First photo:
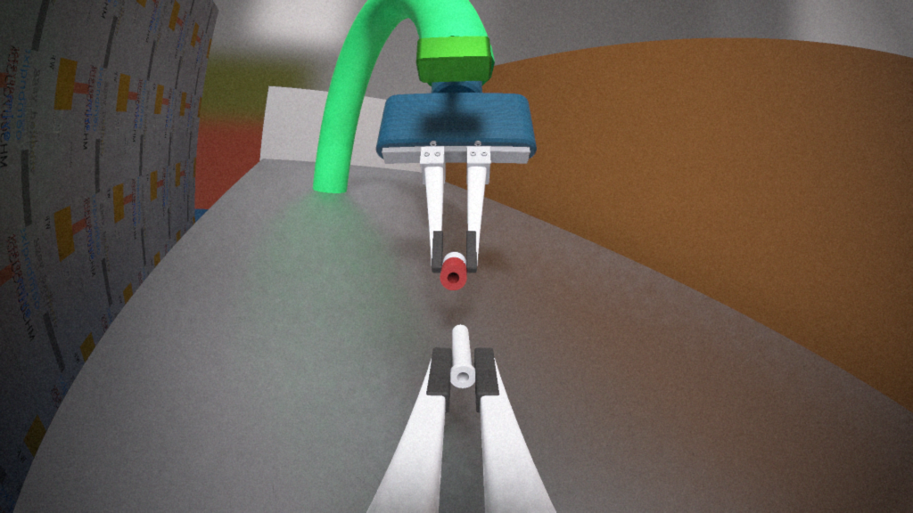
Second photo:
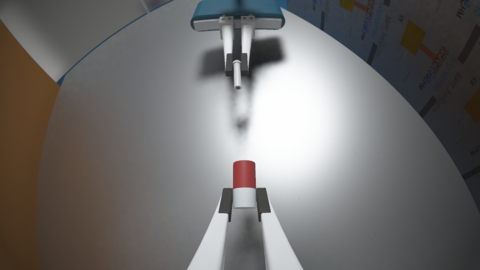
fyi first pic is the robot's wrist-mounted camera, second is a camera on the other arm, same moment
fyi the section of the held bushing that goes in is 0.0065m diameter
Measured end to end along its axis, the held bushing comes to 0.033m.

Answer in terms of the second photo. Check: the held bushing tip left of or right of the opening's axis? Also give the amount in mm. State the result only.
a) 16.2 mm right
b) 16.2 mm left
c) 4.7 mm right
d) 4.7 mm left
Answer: d
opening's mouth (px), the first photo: (453,277)
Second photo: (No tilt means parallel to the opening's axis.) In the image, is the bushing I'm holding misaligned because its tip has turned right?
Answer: Yes
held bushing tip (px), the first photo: (460,331)
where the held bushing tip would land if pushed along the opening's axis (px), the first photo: (461,278)
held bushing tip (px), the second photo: (237,87)
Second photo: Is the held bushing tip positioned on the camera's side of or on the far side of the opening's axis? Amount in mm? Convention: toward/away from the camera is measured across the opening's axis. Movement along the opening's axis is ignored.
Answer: 0.2 mm to the far side
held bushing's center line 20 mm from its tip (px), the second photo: (237,72)
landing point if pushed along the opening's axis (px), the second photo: (237,163)
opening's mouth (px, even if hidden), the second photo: (244,163)
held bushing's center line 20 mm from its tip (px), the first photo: (461,357)
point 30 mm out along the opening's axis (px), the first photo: (451,296)
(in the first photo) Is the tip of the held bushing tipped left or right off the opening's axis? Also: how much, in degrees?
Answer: 2 degrees left
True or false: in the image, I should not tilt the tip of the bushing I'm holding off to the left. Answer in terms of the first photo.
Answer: True
